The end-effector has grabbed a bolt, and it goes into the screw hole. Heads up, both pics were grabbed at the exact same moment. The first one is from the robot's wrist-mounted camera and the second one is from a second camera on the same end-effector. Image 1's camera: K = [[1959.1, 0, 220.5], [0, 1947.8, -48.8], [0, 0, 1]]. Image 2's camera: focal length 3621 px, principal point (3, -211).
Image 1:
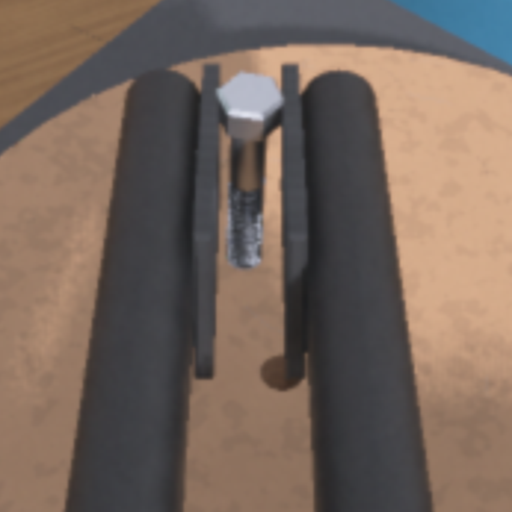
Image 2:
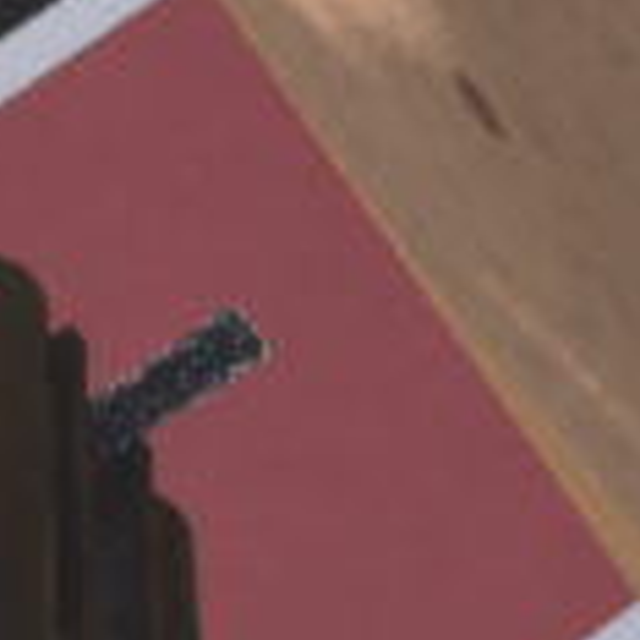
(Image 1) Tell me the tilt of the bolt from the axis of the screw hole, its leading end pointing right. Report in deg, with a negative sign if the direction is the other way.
-1.2
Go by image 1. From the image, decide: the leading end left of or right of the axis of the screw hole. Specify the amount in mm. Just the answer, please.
3.4 mm left
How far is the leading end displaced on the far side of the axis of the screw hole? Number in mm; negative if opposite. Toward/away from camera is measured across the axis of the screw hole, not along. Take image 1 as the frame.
+1.5
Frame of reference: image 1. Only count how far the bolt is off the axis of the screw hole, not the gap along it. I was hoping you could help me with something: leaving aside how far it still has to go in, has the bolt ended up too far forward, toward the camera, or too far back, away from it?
back
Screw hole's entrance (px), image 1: (281, 372)
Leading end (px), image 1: (243, 257)
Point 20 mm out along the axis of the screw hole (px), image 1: (286, 221)
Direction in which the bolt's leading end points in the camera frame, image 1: [-0.02, 0.75, 0.66]
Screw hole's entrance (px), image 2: (480, 107)
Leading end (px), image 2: (250, 328)
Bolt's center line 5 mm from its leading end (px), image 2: (158, 390)
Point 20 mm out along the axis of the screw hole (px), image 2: (111, 363)
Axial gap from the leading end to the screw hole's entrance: 13.7 mm
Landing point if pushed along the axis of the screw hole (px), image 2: (497, 155)
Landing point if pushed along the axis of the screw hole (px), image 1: (242, 357)
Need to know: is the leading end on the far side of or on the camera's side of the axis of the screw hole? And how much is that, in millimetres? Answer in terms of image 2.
3.0 mm to the far side
